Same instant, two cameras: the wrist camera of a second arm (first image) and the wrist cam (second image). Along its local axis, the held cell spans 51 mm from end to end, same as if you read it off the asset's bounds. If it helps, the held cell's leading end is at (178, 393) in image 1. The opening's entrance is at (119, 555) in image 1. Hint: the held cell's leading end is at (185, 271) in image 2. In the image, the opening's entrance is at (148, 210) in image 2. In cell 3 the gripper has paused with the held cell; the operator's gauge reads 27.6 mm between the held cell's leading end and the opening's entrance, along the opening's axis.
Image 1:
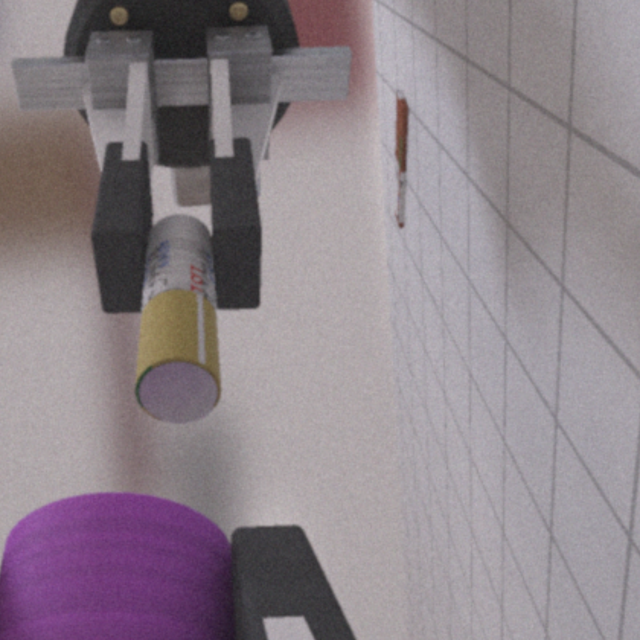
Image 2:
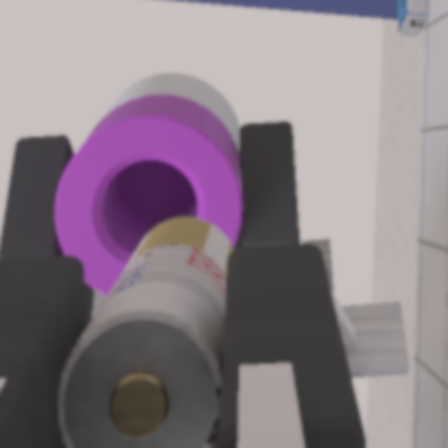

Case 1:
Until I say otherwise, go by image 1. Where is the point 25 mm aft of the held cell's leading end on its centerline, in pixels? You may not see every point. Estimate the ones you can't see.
(179, 305)
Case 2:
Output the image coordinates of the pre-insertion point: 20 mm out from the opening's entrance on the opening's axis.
(129, 433)
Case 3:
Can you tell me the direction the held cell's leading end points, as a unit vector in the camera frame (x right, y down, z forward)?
[0.02, 0.49, -0.87]
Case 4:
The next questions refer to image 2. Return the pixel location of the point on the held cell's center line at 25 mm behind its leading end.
(168, 321)
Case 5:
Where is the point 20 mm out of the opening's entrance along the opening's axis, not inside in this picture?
(135, 253)
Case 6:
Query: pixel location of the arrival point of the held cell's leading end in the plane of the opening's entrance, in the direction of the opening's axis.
(195, 209)
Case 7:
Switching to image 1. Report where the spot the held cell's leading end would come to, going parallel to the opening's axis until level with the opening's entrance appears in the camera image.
(175, 553)
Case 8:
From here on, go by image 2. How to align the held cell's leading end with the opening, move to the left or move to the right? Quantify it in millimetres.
left, 7.4 mm
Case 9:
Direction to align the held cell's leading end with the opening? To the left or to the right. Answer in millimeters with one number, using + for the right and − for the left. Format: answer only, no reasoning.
-7.4
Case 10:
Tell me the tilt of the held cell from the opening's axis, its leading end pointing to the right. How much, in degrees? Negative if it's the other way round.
+2.8
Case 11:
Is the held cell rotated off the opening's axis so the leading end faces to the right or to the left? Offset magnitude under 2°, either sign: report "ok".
right
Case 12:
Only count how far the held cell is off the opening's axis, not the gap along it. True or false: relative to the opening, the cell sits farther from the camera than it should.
False
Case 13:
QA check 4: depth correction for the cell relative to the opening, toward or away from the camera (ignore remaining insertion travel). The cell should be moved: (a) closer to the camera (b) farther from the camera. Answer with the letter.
b
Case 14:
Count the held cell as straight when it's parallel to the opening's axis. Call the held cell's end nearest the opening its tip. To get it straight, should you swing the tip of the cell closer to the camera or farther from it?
closer
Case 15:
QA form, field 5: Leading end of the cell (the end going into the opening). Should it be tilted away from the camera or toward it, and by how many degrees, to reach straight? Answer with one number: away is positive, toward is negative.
-7.9°
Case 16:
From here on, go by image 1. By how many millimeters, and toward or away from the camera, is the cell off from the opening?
0.9 mm toward the camera.
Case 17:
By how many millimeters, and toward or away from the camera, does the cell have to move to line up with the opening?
0.9 mm away from the camera.
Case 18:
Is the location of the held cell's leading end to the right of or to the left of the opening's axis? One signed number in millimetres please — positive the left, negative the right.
-7.6
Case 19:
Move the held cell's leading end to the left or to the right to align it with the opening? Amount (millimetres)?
left, 7.6 mm
